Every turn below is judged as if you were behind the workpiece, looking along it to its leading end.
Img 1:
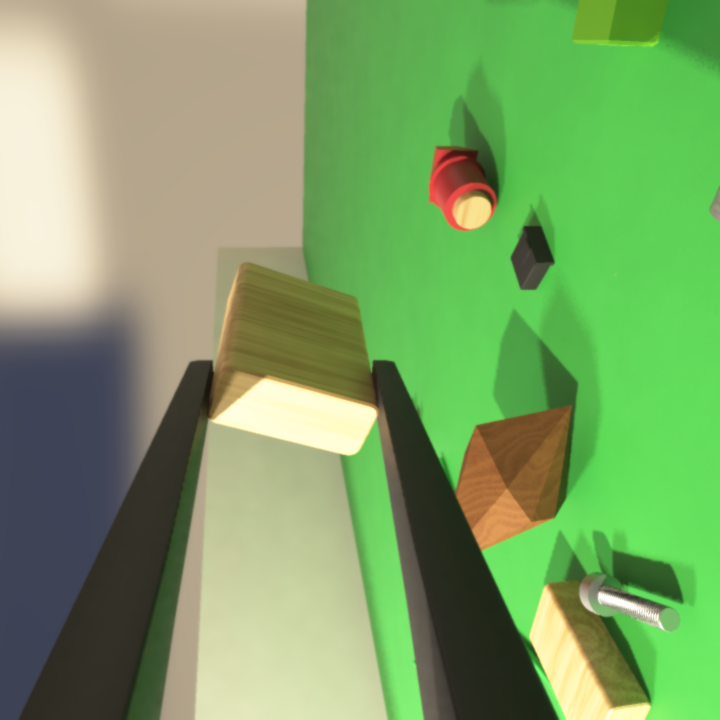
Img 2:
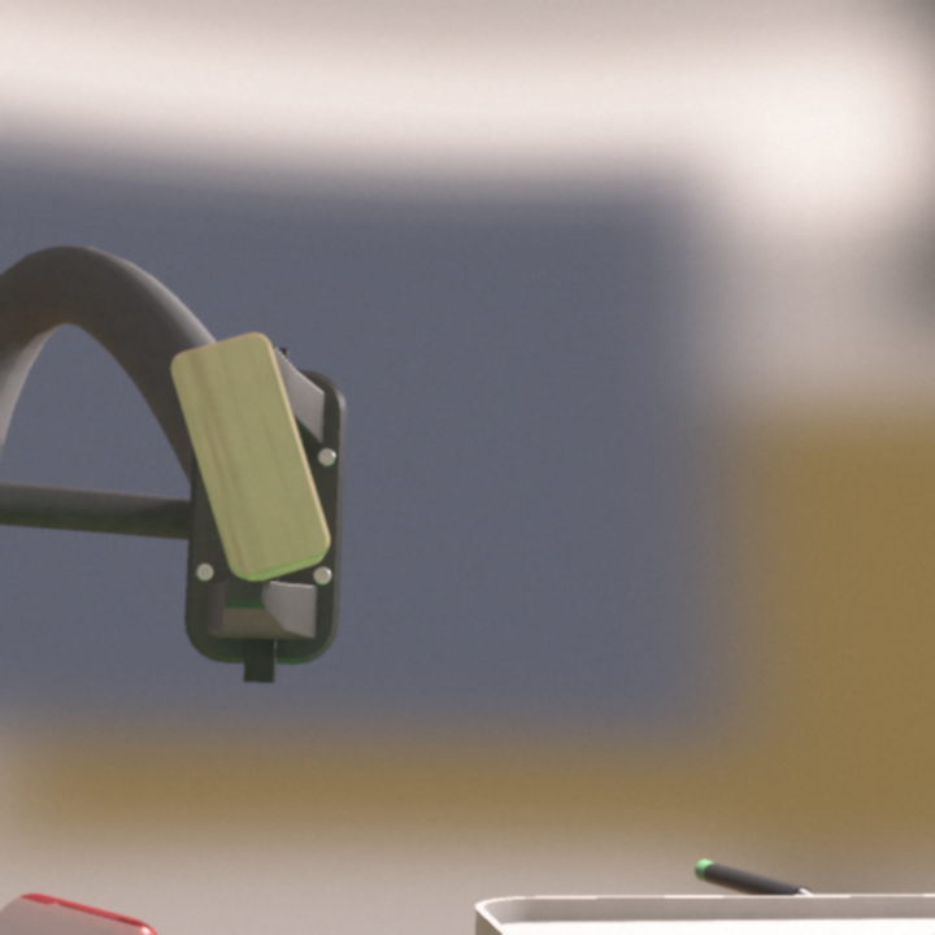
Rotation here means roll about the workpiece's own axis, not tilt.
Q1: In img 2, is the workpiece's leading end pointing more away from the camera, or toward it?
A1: Toward
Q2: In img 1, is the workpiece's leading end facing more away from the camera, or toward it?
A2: Away
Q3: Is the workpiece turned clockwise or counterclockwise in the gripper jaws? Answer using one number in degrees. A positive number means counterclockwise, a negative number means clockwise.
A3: -19
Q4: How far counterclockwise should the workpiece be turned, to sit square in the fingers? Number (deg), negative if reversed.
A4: +19
